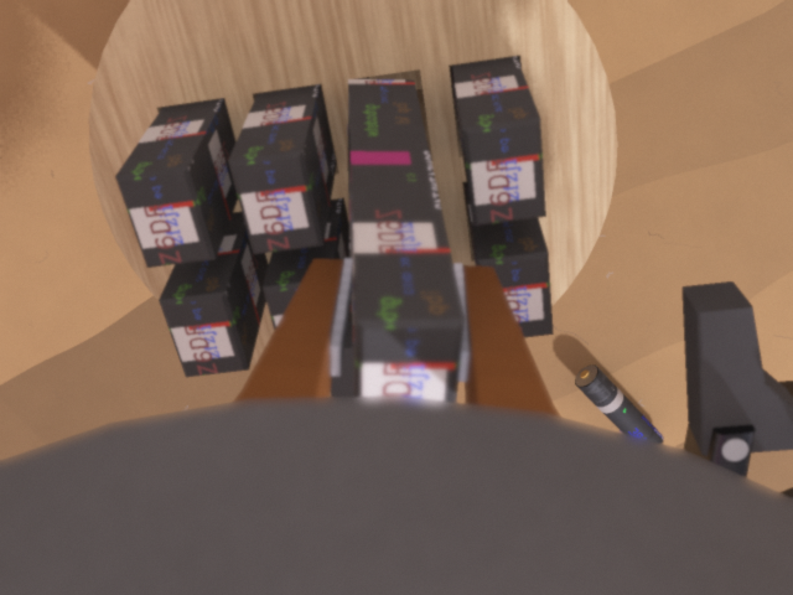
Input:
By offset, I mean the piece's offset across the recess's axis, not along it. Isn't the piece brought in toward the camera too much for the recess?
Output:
Yes
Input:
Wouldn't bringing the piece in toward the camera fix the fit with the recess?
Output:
No
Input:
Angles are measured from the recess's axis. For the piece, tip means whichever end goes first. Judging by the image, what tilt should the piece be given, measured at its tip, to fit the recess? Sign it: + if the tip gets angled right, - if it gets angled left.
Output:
3.8°
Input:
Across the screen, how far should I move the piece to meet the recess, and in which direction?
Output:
2.7 mm to the right
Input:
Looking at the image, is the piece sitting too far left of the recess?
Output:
Yes
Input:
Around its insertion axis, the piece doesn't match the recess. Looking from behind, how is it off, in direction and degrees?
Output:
Clockwise by 10.4°
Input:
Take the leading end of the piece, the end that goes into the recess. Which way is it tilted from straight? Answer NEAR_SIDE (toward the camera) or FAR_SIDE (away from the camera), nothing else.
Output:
NEAR_SIDE
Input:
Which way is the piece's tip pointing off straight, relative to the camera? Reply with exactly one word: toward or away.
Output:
toward
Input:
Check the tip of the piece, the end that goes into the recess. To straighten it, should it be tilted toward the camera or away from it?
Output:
Away from it
